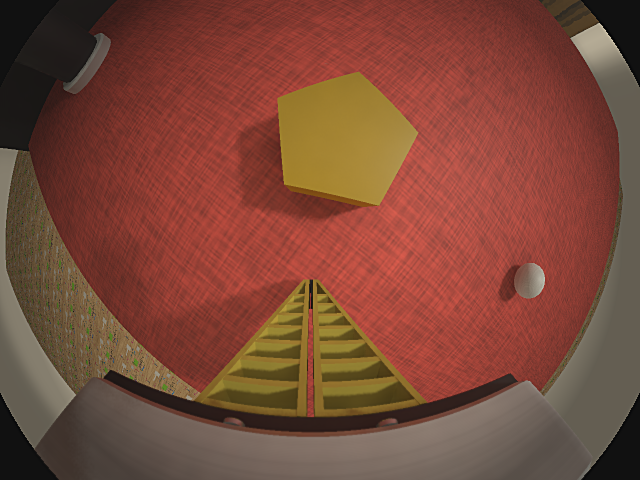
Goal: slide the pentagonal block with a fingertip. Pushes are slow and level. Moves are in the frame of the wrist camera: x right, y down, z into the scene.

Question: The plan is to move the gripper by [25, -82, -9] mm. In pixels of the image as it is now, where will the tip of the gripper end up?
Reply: [351, 150]

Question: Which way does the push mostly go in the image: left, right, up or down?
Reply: up

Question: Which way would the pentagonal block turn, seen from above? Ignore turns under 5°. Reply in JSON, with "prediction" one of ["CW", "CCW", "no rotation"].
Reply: {"prediction": "CCW"}
